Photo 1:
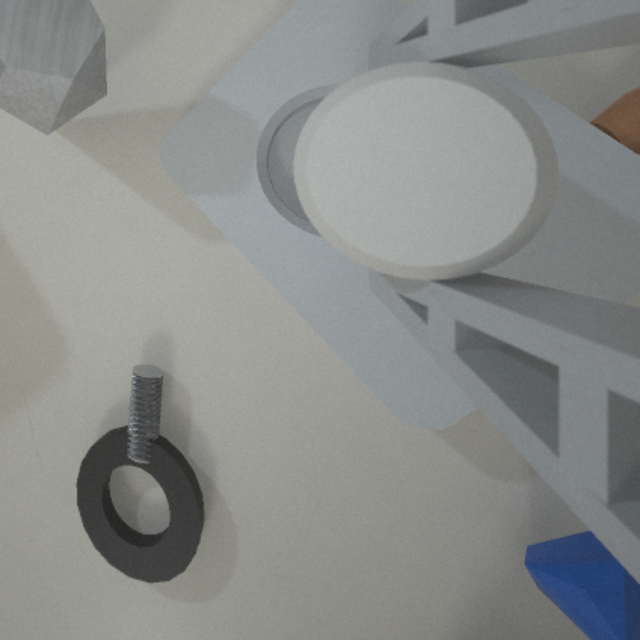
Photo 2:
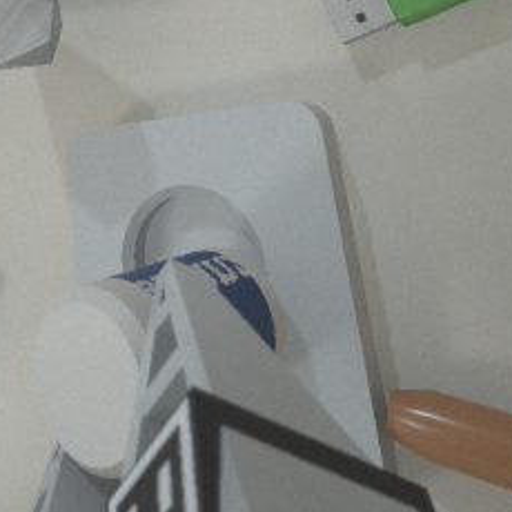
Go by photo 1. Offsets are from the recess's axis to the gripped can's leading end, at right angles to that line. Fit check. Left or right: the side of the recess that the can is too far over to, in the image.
Right

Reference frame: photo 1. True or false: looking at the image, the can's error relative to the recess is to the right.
True

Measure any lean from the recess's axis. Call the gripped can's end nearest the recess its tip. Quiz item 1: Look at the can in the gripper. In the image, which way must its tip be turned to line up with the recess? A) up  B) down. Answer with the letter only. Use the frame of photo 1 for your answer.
B

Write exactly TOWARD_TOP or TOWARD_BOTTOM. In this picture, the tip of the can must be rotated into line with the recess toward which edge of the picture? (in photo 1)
TOWARD_BOTTOM

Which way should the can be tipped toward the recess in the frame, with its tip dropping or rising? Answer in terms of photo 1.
dropping

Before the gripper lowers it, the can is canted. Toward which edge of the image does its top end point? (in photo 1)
Left

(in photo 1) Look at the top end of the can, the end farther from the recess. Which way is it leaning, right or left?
Left

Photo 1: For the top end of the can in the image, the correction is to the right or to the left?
right

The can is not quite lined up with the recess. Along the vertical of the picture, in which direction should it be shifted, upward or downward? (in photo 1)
Upward

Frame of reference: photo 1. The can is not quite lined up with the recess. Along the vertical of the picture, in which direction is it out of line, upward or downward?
Downward

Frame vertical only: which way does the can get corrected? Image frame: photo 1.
Toward the top
